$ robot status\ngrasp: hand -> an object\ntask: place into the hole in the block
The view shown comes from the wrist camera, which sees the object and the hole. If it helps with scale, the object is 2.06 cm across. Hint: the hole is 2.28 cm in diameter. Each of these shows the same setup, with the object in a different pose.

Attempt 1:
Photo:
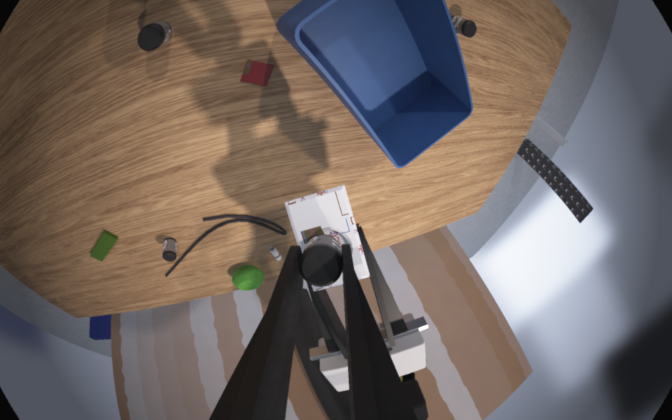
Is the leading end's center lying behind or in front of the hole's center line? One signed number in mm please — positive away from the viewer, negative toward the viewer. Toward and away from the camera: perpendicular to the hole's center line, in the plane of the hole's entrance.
1.1

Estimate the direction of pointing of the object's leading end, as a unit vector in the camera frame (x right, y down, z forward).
[0.00, -0.10, 0.99]

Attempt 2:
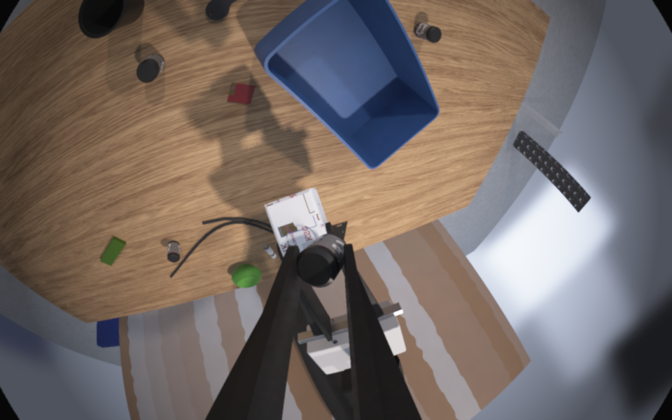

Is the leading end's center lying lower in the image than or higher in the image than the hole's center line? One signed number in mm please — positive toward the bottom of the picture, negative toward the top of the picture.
-2.7

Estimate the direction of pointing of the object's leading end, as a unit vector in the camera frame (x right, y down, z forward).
[0.26, -0.16, 0.95]

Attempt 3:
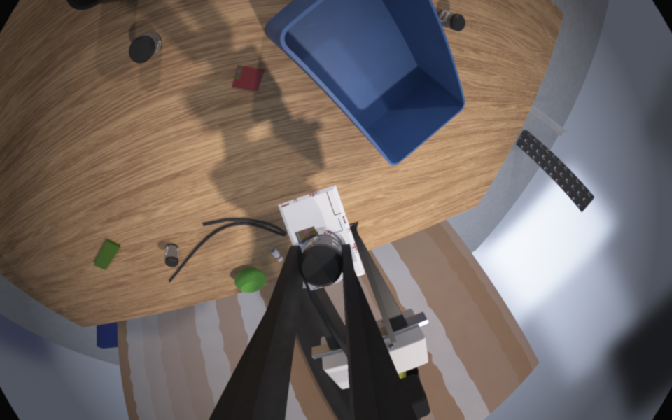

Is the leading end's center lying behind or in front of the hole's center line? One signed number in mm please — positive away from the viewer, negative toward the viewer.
0.1

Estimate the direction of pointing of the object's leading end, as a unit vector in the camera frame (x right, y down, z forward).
[0.00, -0.11, 0.99]
